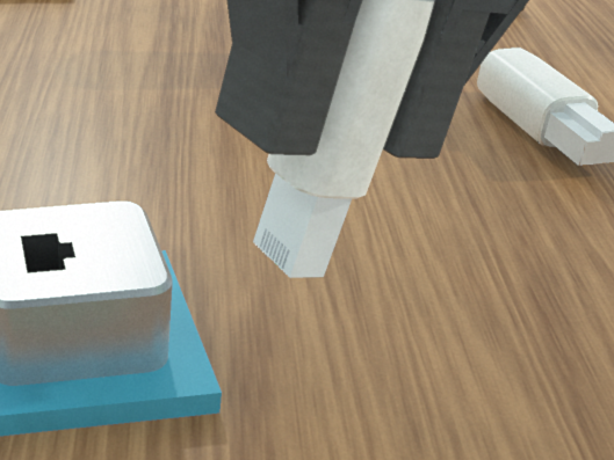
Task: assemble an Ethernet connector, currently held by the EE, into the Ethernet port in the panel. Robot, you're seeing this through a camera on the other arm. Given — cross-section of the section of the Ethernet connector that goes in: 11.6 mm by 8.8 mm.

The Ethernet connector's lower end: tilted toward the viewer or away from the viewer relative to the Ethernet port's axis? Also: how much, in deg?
Toward, 8°
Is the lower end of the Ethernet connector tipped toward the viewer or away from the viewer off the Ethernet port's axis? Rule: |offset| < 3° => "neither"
Toward
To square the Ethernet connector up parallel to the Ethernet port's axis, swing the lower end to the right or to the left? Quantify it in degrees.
Right, 12°
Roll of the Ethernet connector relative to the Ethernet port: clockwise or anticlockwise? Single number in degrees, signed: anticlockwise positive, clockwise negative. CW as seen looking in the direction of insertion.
+12
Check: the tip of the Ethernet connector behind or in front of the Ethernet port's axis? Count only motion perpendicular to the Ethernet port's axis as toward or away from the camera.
In front
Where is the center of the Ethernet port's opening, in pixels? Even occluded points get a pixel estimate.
(42, 252)
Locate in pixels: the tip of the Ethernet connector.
(287, 260)
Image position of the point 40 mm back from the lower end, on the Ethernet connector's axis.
(366, 29)
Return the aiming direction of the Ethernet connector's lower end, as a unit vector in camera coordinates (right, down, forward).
[-0.20, 0.89, 0.41]
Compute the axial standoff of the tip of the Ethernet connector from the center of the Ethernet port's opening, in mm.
3.5 mm
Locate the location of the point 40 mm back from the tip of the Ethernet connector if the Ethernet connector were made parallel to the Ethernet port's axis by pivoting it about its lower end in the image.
(316, 34)
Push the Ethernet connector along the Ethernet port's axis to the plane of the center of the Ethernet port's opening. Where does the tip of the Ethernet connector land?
(284, 276)
